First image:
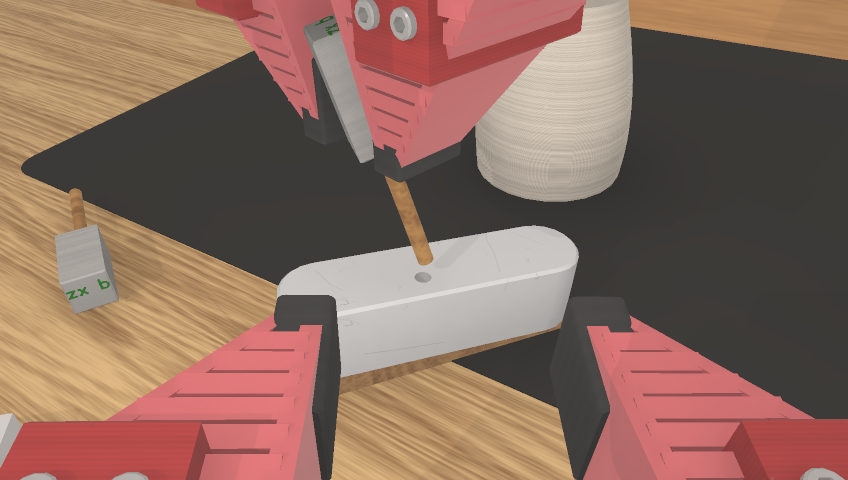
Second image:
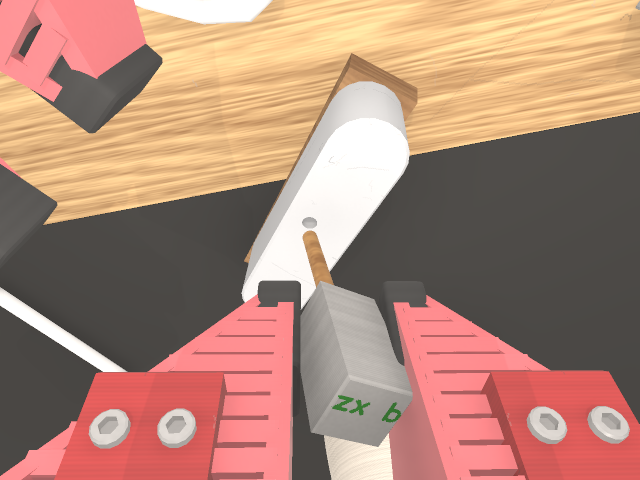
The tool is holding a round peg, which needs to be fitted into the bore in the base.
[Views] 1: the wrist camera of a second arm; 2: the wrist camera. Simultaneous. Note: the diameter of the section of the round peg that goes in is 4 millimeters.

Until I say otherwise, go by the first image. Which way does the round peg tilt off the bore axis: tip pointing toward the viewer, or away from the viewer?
Away

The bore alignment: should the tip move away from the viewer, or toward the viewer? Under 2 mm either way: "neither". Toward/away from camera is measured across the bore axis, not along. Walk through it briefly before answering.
The first image: tip at (425, 259), bore at (423, 277)
The second image: tip at (309, 237), bore at (309, 222)
Let g be the gap along the axis, d the offset away from the first image's camera, and s the offset to the right in the first image
s ≈ 0.4 mm
In the first image it looks 4.4 mm out along the axis: 0.77 g + 0.64 d = 4.4
In the second image it looks 0.5 mm across the axis (right is positive): 0.74 d - 0.68 s = 0.5
Solving: g = 4.8 mm, d = 1.0 mm
=> neither

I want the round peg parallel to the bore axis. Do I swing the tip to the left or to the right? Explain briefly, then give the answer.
Tip at (425, 259)
50 mm back along its center line: (357, 78)
If it were straight, that would be at (438, 65)
The difference has a component of 79.6 px to the left
At about 4.94 px/mm, that's 79.6 / 4.94 = 16.1 mm
Its tail end leans asin(16.1 / 50) = 19° that way, so its tip points to the right
=> Left
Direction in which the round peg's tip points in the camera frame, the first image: [0.28, 0.75, 0.60]
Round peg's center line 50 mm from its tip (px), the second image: (348, 362)
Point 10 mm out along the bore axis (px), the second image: (307, 247)
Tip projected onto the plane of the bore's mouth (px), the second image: (311, 225)
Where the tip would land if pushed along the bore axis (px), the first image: (424, 274)
